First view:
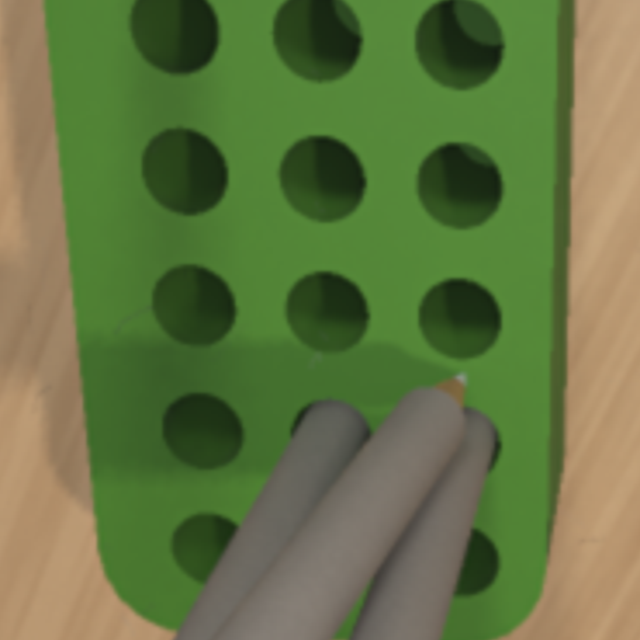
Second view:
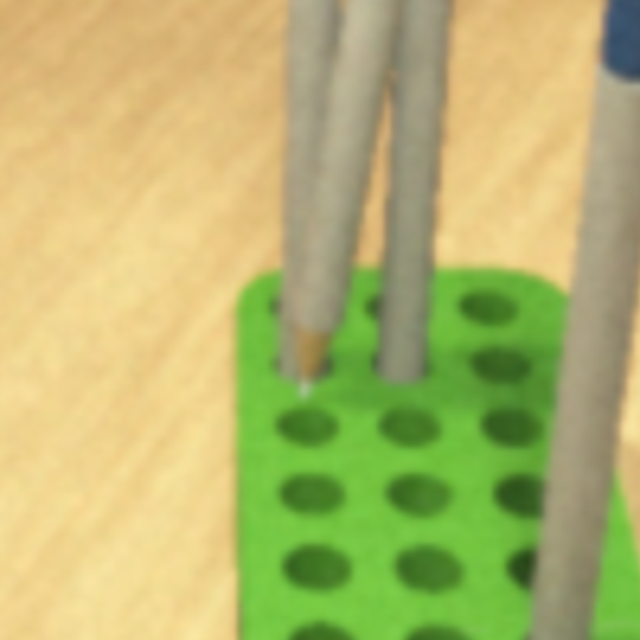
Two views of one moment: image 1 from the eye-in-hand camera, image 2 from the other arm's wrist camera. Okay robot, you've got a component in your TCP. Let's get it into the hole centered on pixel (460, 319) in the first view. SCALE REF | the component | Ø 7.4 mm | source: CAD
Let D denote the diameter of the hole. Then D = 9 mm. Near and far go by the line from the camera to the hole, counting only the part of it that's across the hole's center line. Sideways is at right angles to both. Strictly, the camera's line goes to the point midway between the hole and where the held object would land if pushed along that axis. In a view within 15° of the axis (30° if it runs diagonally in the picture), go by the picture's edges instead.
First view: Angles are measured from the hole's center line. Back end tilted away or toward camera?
away

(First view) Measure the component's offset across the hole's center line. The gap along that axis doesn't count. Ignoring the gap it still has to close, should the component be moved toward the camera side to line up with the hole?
Yes

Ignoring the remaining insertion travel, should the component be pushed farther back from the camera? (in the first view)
No.

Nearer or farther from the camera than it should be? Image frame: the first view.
farther

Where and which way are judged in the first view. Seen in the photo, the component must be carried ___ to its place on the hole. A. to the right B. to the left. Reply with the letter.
B

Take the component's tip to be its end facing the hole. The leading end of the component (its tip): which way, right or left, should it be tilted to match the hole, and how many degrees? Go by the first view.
Left, 6.0°

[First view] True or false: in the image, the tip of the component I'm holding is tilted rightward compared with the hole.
True
